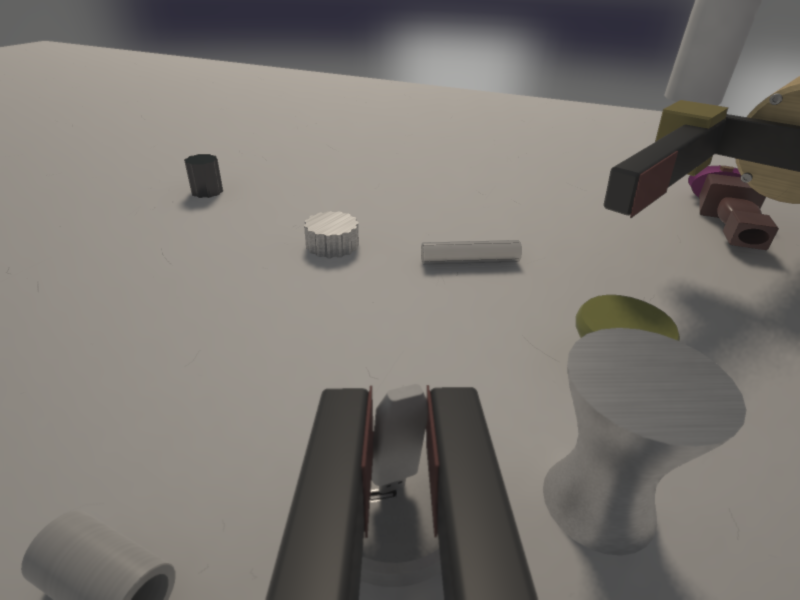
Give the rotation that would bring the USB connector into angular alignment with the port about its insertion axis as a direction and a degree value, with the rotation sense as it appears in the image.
clockwise 11 deg
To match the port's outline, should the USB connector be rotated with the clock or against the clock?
with
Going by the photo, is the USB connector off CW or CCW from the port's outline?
It's off 11° CCW.
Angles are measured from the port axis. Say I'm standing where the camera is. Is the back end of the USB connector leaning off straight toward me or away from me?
Toward
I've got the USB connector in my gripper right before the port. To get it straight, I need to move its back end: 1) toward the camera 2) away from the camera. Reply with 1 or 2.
2
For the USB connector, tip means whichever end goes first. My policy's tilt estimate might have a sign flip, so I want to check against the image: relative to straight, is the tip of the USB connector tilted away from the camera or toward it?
The tip is tilted away from the camera.
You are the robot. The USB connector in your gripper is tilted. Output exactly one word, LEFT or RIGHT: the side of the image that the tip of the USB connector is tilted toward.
LEFT
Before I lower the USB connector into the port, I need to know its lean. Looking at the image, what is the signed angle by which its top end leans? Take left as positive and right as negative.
-3°
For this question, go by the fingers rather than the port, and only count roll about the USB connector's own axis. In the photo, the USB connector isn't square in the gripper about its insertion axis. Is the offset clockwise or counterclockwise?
Counterclockwise
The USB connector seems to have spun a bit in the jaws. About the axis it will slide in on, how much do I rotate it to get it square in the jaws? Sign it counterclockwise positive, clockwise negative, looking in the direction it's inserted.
-22°
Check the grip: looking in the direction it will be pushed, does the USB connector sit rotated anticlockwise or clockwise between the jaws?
It sits rotated anticlockwise between the jaws.
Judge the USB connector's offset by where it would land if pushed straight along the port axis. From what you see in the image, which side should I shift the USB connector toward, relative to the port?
The left
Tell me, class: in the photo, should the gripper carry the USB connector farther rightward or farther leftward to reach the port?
It should carry it farther leftward.
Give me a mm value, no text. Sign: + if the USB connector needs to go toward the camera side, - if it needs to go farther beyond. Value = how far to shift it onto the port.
2.4
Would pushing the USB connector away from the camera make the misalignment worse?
Yes
